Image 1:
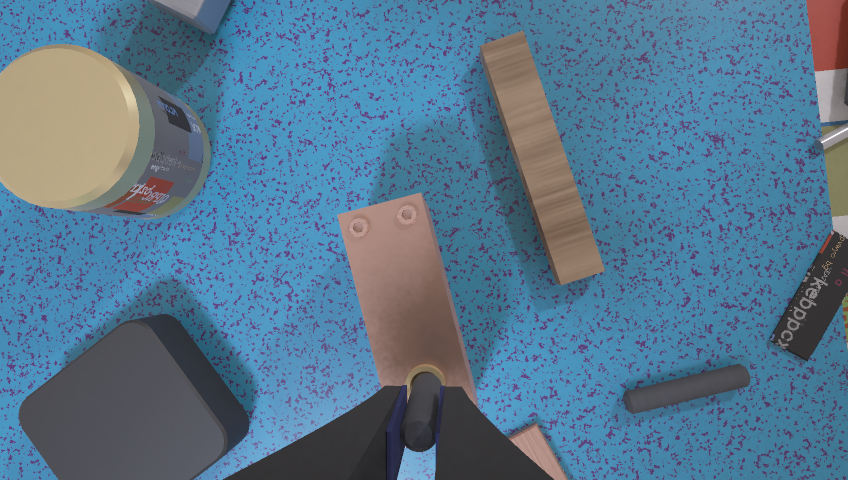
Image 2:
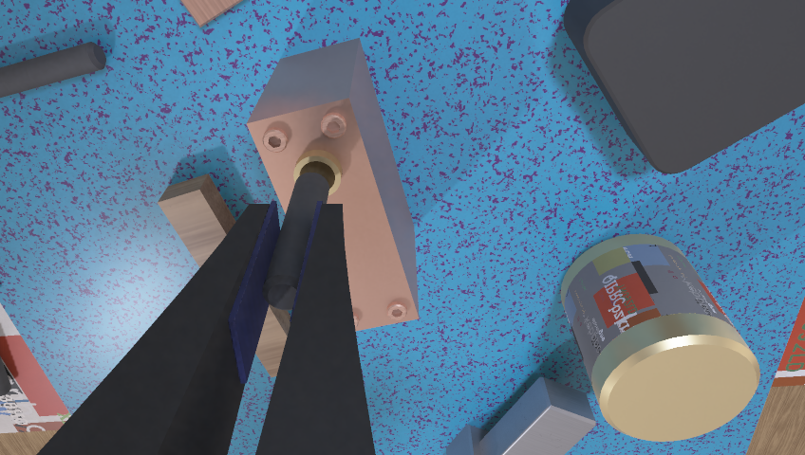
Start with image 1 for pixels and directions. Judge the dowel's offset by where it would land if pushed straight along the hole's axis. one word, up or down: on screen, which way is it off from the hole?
up

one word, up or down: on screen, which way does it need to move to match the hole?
down

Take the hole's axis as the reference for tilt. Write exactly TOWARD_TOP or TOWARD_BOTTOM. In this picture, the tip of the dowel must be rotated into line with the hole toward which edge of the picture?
TOWARD_BOTTOM

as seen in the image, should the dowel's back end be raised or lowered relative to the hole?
it should be raised.

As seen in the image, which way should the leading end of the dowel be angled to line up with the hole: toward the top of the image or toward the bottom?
bottom

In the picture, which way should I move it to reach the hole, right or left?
left
